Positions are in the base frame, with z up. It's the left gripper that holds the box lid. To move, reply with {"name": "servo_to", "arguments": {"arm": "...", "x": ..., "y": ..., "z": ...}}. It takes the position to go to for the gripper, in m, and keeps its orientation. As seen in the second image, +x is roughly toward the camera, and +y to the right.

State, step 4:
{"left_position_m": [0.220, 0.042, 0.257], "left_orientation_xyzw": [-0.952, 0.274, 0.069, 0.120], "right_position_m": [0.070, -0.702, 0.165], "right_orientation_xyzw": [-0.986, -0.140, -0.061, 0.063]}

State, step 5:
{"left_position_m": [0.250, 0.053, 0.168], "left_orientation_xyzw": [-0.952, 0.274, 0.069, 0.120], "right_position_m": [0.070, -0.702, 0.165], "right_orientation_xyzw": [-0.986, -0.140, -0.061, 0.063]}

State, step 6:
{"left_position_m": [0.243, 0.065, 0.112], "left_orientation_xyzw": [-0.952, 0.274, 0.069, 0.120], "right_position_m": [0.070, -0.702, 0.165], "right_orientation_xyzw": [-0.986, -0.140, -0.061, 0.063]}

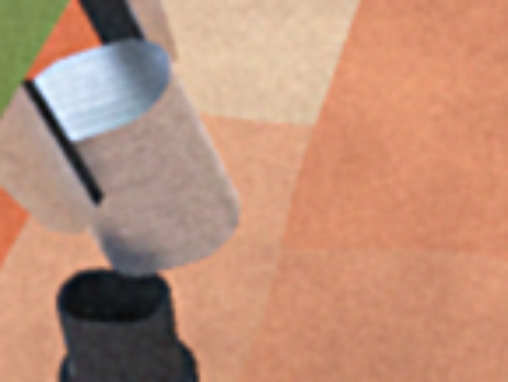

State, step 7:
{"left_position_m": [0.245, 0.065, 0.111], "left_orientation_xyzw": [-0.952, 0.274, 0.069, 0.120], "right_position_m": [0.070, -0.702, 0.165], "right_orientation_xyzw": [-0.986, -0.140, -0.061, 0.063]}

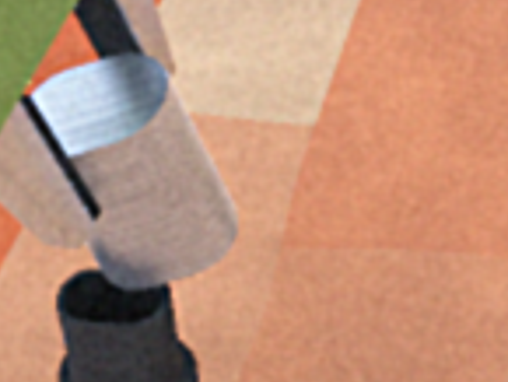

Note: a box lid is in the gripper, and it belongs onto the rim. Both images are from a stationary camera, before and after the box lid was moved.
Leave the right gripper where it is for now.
{"name": "servo_to", "arguments": {"arm": "right", "x": 0.070, "y": -0.702, "z": 0.165}}

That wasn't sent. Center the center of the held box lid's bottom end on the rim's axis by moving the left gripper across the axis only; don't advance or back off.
{"name": "servo_to", "arguments": {"arm": "left", "x": 0.253, "y": 0.054, "z": 0.111}}

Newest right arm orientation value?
[-0.986, -0.140, -0.061, 0.063]
